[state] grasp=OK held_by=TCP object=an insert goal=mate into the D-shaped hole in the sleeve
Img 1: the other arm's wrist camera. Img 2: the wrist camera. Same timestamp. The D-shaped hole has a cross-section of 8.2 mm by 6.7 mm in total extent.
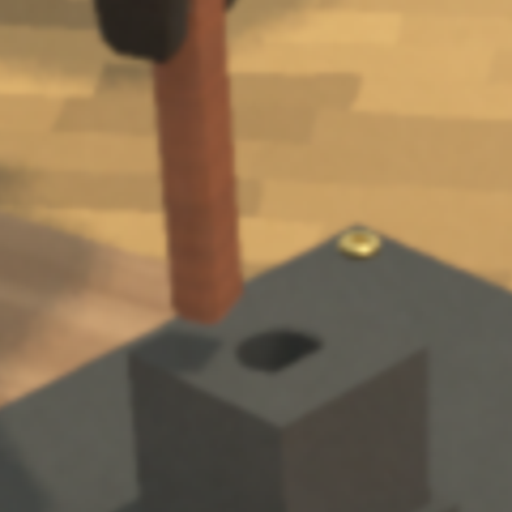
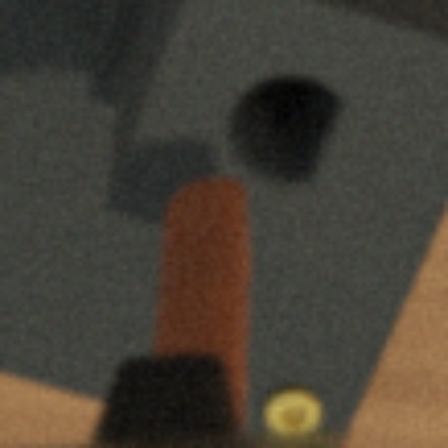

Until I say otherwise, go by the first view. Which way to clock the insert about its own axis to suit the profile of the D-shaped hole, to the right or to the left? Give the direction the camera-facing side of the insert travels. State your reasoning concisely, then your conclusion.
Across its tip, its midline runs from [182, 298] to [239, 308]
Matched to the D-shaped hole, that would run from [188, 293] to [232, 314]
So it's rolled about 22° to the right
So: Left
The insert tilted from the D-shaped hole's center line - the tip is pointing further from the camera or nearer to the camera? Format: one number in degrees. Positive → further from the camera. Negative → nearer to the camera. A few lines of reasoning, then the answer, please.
Tip at [210, 303]
20 mm back along its center line: [195, 101]
If it were straight, that would be at [198, 100]
The difference has a component of 0.8 px nearer to the camera
At about 5.04 px/mm, that's 0.8 / 5.04 = 0.2 mm
Its rear end leans asin(0.2 / 20) = 1° that way, so its tip points further from the camera
So: 1
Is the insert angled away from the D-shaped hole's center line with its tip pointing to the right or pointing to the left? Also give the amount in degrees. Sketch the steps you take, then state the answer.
Tip at [210, 303]
20 mm back along its center line: [195, 101]
If it were straight, that would be at [198, 100]
The difference has a component of 2.6 px to the left
At about 11.44 px/mm, that's 2.6 / 11.44 = 0.2 mm
Its rear end leans asin(0.2 / 20) = 1° that way, so its tip points to the right
So: Right, 1°
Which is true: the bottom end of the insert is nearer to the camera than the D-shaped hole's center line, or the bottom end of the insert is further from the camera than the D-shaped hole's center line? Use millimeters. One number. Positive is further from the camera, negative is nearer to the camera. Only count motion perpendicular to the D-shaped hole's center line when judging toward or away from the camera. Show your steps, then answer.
The first view: tip at [210, 303], D-shaped hole at [278, 348]
The second view: tip at [217, 223], D-shaped hole at [289, 131]
Let g be the gap along the axis, d the offset away from the first view's camera, and s the offset to the right in the first view
s ≈ -6.1 mm
In the first view it looks 4.2 mm out along the axis: 0.87 g + 0.5 d + 0.01 s = 4.2
In the second view it looks 6.1 mm out along the axis: 0.51 g - 0.77 d - 0.39 s = 6.1
Solving: g = 5.6 mm, d = -1.2 mm
So: -1.2
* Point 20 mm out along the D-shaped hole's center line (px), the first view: [269, 151]
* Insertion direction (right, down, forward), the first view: [-0.03, 0.76, 0.65]
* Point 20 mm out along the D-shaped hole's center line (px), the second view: [288, 294]
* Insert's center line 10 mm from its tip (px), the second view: [213, 307]
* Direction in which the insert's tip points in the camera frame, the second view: [0.03, -0.58, 0.81]
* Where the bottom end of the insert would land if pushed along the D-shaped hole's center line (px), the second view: [219, 179]
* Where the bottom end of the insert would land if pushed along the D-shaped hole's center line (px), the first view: [213, 357]
